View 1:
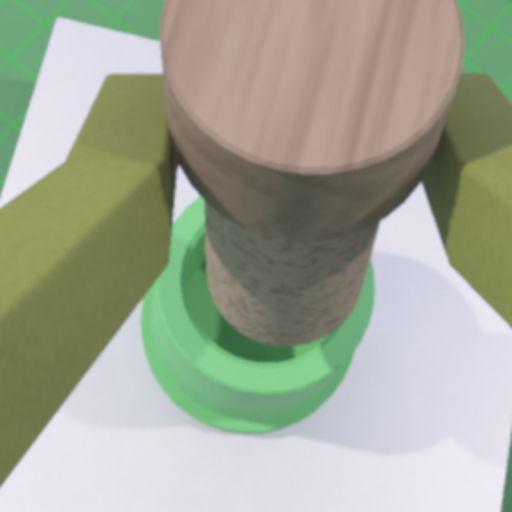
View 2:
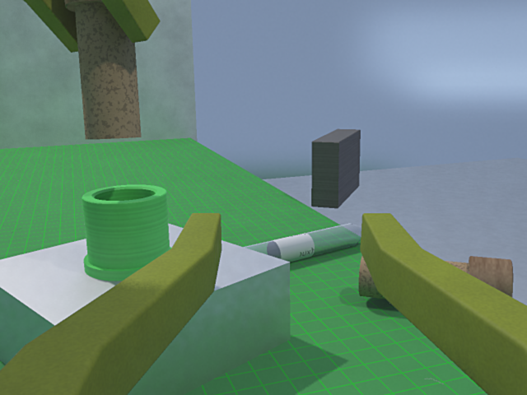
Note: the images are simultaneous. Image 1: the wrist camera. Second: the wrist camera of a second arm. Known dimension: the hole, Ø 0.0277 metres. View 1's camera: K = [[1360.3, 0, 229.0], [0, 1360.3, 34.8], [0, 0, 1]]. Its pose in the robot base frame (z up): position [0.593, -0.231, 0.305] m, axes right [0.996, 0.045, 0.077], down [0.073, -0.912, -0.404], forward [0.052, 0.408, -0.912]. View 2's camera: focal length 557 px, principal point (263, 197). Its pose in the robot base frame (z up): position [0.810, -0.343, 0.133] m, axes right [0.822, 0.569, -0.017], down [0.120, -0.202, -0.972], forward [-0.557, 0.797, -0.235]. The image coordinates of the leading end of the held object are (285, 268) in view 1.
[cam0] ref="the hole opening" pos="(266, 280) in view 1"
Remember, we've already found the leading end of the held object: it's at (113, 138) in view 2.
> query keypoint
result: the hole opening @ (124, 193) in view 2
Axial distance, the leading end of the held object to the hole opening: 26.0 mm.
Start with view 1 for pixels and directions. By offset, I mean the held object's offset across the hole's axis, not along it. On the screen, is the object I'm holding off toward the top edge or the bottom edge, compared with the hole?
bottom
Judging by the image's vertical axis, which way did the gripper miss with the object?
Down
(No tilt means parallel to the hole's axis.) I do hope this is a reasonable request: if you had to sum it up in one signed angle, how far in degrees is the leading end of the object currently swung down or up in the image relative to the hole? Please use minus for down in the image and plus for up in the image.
-4°
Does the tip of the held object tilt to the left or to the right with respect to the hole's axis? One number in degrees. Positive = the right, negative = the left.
4
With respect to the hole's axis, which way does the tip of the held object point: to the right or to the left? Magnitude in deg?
Right, 4 degrees
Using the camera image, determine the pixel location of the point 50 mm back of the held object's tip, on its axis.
(300, 135)
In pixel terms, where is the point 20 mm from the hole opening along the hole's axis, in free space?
(279, 250)
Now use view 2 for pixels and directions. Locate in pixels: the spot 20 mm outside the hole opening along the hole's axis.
(121, 150)
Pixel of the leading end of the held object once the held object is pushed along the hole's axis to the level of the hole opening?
(118, 195)
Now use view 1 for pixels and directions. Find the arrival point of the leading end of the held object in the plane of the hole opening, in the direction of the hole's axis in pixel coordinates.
(268, 306)
